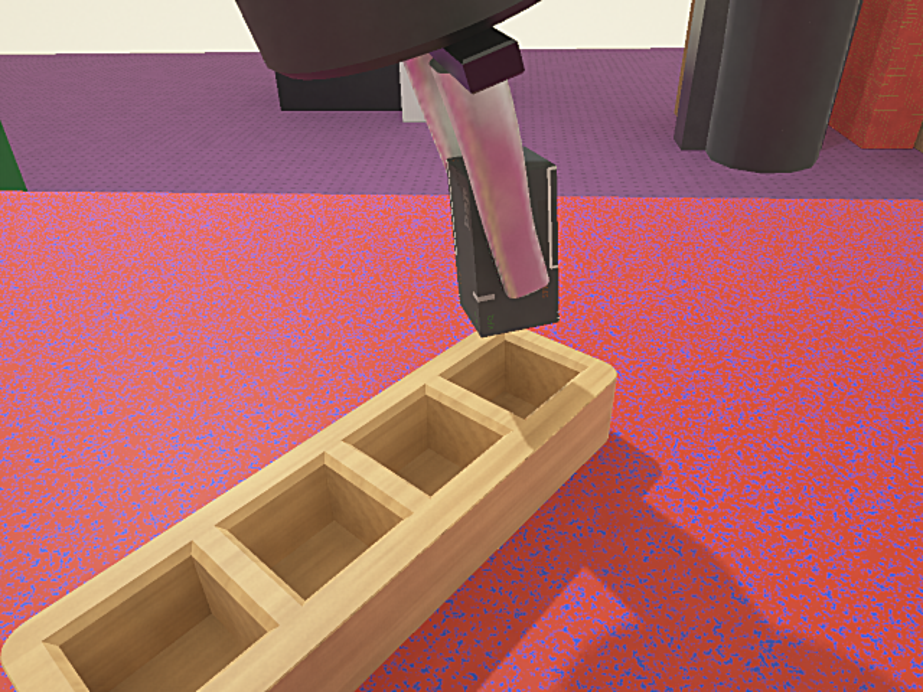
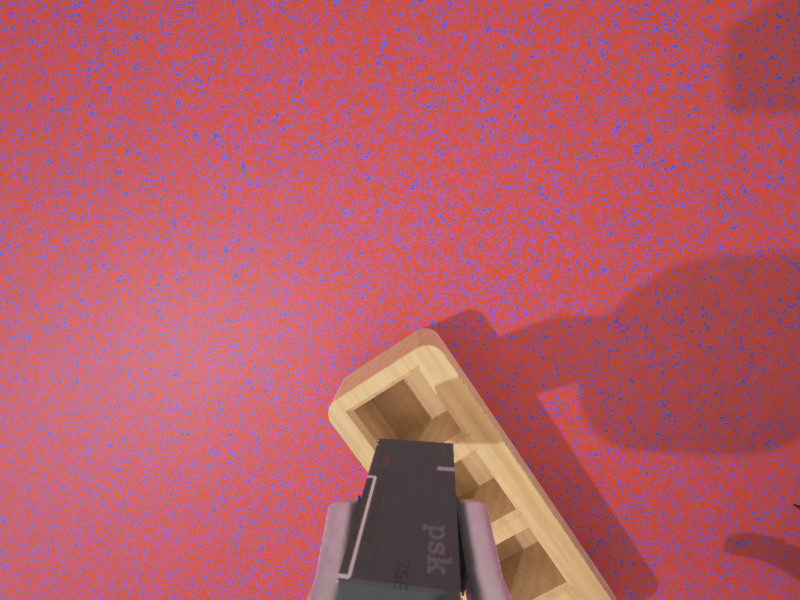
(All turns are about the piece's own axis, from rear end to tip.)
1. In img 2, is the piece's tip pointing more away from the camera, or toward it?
away
